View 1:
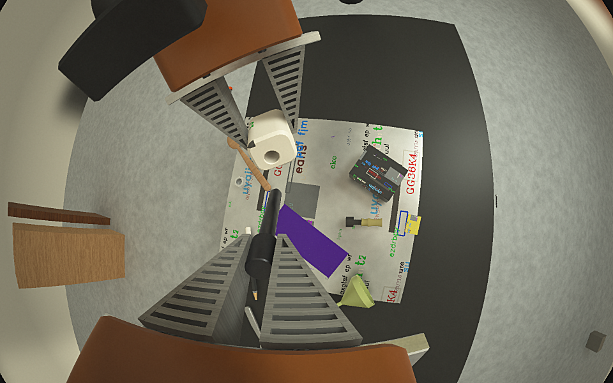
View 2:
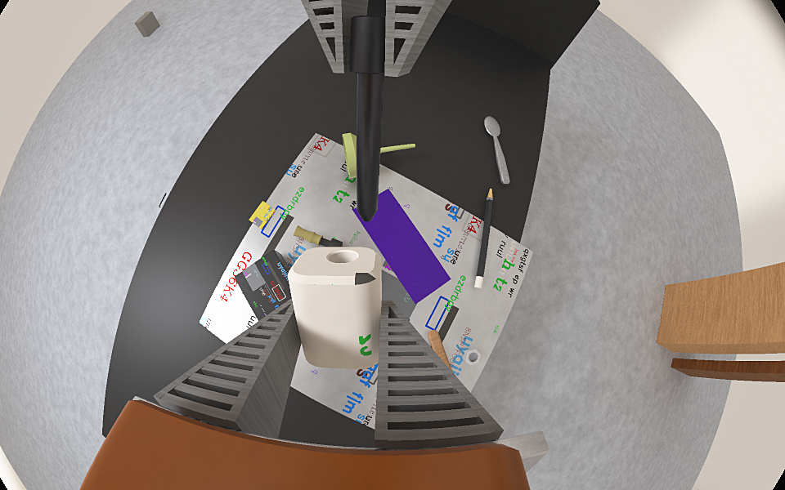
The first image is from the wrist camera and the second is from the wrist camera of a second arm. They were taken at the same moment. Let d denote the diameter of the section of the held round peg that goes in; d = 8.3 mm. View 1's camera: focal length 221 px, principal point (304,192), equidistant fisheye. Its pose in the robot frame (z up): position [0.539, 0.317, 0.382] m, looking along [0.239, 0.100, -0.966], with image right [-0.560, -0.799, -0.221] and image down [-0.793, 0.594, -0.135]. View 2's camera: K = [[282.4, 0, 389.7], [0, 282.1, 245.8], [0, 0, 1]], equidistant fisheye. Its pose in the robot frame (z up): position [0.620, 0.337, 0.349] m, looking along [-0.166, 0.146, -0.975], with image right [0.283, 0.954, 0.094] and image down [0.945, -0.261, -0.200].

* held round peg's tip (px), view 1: (276,191)
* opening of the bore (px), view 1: (271,157)
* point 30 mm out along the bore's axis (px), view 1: (275,188)
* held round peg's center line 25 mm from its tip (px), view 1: (272,209)
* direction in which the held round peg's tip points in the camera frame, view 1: [-0.02, -0.43, 0.90]
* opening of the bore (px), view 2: (342,256)
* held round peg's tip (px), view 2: (367,218)
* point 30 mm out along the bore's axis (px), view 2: (337,166)
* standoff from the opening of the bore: 0.0062 m
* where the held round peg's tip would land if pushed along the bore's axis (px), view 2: (367,232)
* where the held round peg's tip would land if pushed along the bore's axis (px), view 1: (275,185)

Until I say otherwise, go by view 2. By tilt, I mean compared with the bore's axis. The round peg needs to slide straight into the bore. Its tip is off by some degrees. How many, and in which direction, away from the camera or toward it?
20 degrees, away from the camera.

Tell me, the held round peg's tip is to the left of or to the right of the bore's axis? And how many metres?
0.0096 m right

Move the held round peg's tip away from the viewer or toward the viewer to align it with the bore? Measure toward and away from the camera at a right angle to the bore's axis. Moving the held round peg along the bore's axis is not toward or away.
toward

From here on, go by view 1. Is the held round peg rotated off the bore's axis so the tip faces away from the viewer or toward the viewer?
away

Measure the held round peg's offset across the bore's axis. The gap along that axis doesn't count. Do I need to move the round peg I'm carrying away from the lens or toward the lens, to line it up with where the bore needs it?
I need to move it toward the lens.
